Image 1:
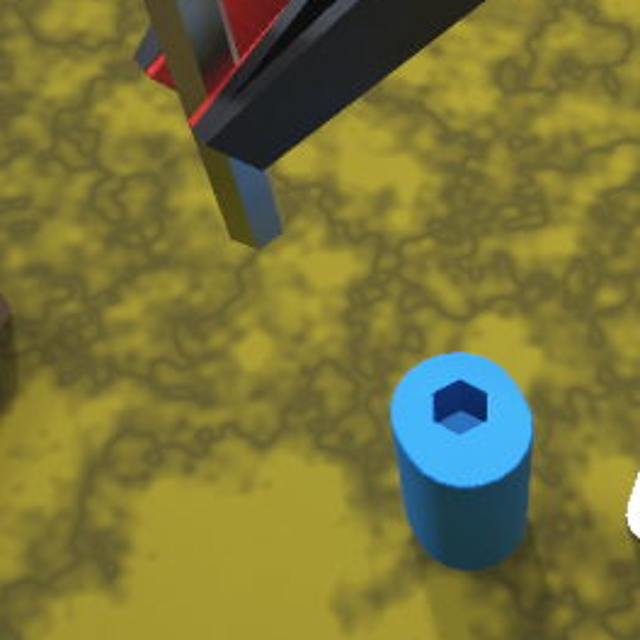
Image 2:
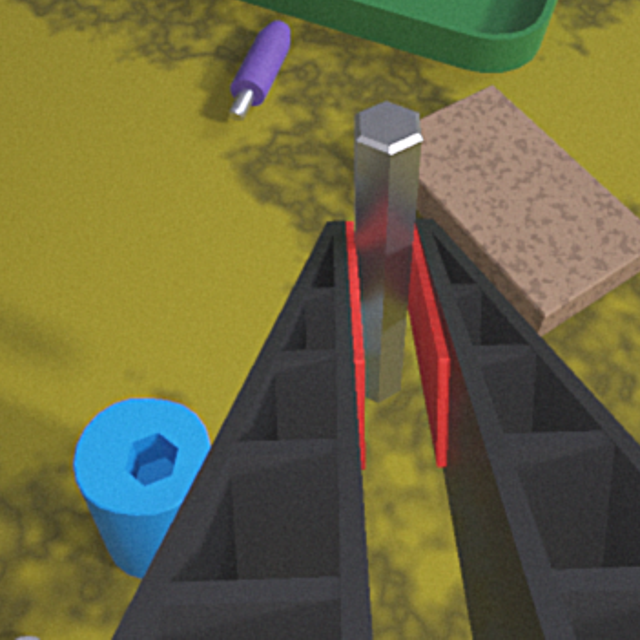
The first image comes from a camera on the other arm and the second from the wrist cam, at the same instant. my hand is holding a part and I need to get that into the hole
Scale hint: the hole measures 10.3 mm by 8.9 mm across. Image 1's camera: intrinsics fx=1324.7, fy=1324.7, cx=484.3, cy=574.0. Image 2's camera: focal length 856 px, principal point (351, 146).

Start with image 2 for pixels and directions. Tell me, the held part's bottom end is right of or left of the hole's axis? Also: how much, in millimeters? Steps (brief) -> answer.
Leading end at (376, 380), hole at (151, 458)
Gap along the axis ≈ 12.1 mm
Pushed straight in, it lands at (371, 409)
Its miss has a component of 221.2 px right
Scale that way ≈ 5.25 px/mm
Offset = 221.2 / 5.25 = 42.1 mm
Answer: right, 42.1 mm
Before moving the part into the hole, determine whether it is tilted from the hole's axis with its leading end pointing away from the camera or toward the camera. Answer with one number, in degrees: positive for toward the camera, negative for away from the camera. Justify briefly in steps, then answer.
If it were straight, the part would be seen about 27° from end-on
It's seen about 29° from end-on
Its upper end leans 29 - 27 = 2° away from the camera, so its leading end points toward the camera
Answer: 2
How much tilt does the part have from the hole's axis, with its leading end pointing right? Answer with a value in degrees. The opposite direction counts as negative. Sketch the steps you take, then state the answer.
Leading end at (376, 380)
50 mm back along its center line: (384, 206)
If it were straight, that would be at (405, 217)
The difference has a component of 19.2 px left
At about 6.86 px/mm, that's 19.2 / 6.86 = 2.8 mm
Its upper end leans asin(2.8 / 50) = 3° that way, so its leading end points right
Answer: 3
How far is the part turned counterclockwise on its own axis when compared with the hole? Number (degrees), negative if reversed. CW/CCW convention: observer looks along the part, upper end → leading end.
8
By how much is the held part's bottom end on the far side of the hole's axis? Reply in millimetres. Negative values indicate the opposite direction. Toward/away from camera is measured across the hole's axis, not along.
6.7
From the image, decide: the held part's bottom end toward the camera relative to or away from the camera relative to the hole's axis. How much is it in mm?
away, 6.7 mm
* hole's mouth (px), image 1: (459, 406)
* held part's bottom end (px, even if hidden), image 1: (256, 224)
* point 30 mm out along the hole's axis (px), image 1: (455, 313)
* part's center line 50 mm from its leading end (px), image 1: (191, 21)
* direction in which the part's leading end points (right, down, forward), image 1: [0.00, 0.26, 0.97]
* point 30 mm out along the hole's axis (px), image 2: (131, 383)
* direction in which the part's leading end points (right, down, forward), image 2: [0.00, 0.70, 0.72]
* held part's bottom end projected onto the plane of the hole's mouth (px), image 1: (267, 265)
